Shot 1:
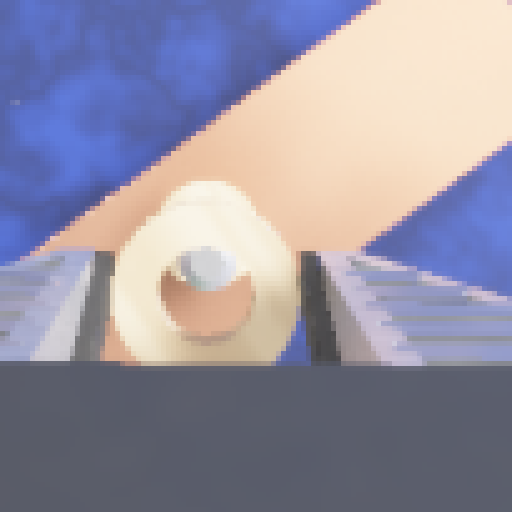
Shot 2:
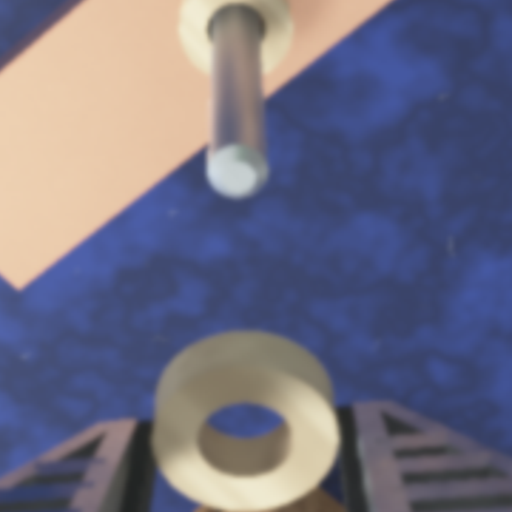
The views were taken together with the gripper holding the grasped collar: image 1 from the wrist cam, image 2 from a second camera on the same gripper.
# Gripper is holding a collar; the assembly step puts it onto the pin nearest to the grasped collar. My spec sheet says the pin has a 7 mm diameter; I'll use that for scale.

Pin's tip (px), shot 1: x=207, y=263
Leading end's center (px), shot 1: x=205, y=288
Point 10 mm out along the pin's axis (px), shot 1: x=207, y=272
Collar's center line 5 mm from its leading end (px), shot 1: x=205, y=295
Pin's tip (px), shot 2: x=238, y=177
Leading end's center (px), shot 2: x=244, y=401
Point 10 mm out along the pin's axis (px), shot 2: x=238, y=223
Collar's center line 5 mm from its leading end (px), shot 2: x=245, y=438
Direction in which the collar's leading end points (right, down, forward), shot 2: [-0.02, -0.47, 0.88]
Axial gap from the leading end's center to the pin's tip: 38 mm
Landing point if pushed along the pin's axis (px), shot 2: x=241, y=190
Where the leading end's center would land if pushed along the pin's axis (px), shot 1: x=205, y=249
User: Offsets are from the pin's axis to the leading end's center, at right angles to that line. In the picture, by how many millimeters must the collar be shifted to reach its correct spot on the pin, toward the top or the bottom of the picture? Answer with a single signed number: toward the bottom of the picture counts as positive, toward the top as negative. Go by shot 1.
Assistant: +2 mm
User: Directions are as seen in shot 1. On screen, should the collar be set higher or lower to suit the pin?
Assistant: lower
